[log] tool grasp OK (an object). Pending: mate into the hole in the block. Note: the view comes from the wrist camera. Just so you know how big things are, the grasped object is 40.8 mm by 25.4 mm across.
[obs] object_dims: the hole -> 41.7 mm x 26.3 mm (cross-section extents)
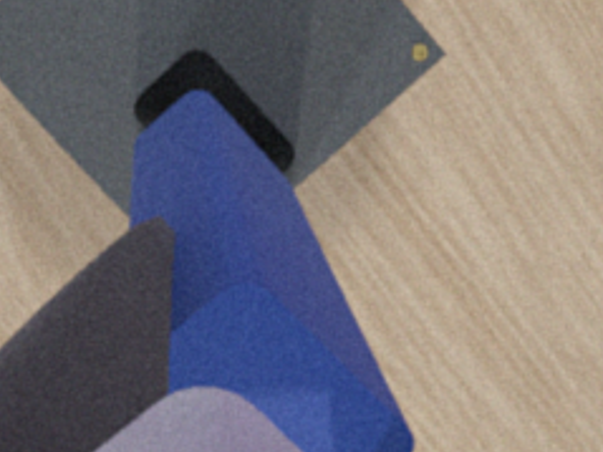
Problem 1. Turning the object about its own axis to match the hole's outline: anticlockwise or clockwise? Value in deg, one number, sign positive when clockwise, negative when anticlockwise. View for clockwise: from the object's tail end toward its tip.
-1.6
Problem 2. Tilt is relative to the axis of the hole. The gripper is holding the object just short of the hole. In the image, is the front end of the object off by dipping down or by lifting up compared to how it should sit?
up
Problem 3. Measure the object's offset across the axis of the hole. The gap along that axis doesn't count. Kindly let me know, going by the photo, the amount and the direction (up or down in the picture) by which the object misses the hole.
Down, 9 mm
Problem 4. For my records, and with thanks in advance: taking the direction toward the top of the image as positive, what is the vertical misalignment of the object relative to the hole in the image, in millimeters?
-9 mm
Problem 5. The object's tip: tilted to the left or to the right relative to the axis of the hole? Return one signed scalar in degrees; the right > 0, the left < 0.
-4.4
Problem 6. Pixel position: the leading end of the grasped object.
[214, 171]
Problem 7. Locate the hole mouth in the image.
[214, 132]
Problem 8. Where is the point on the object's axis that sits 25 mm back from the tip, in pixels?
[222, 204]
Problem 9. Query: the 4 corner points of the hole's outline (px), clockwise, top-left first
[125, 107], [198, 40], [303, 156], [231, 220]
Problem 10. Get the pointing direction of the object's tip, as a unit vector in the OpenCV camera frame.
[-0.20, -0.27, 0.94]
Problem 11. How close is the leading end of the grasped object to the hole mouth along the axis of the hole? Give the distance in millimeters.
Unclear when looking along the axis: about 2 to 26 mm. A side view would help.
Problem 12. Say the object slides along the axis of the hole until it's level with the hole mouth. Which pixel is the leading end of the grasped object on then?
[214, 166]
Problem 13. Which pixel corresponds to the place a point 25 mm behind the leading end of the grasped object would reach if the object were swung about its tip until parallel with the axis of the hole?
[213, 195]
